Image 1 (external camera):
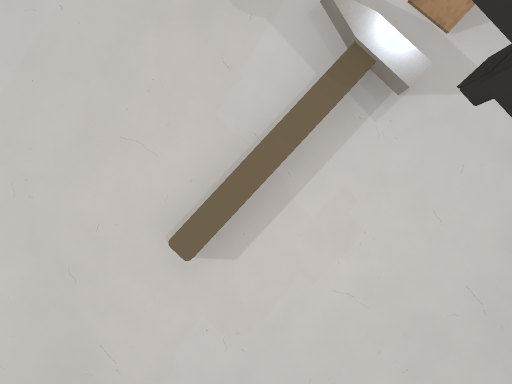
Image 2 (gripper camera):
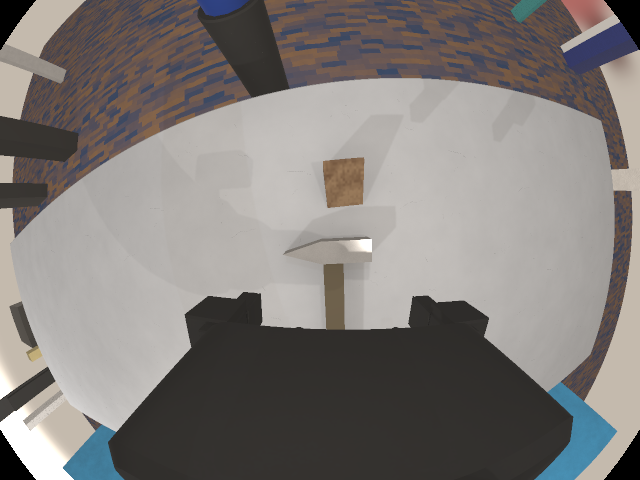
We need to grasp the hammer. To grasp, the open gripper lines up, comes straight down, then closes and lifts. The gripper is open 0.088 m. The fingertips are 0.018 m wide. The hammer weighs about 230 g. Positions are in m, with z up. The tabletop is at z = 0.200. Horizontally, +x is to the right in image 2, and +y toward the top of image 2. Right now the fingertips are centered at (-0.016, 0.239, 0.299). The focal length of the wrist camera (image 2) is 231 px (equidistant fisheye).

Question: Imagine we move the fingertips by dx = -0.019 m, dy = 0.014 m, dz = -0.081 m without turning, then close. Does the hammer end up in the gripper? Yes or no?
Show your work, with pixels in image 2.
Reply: Open fingertips: (263, 257) and (360, 260)
Their height above the table: 0.018 m
Way in: a finger hits the hammer at (362, 250).
Answer: No

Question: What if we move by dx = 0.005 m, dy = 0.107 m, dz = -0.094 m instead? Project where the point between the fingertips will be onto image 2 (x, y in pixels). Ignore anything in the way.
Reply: (337, 157)

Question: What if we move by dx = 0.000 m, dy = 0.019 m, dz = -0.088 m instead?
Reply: (332, 251)

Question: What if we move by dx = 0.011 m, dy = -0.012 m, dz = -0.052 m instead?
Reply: (346, 297)

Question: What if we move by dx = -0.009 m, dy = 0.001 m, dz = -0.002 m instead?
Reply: (322, 308)

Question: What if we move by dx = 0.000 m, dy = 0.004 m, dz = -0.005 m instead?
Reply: (337, 302)

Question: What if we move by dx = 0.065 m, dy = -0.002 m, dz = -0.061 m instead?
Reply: (407, 280)

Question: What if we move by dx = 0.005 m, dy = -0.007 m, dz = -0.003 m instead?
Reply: (345, 319)

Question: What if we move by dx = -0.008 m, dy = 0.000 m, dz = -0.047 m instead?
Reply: (323, 285)
